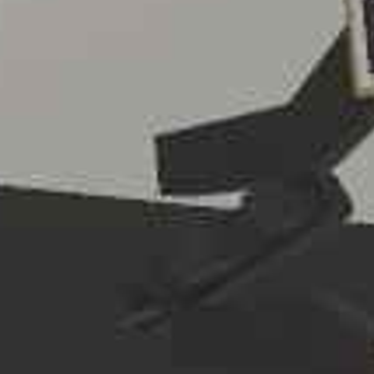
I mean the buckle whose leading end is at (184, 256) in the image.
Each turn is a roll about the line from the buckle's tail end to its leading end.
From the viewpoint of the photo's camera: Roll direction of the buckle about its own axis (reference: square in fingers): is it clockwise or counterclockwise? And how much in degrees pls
Counterclockwise, 25°

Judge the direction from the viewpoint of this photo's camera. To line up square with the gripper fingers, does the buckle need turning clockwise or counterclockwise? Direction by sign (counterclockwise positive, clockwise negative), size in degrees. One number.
-25

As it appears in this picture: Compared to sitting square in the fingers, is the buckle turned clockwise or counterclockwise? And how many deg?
Counterclockwise, 25°

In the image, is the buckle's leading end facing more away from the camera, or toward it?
Toward
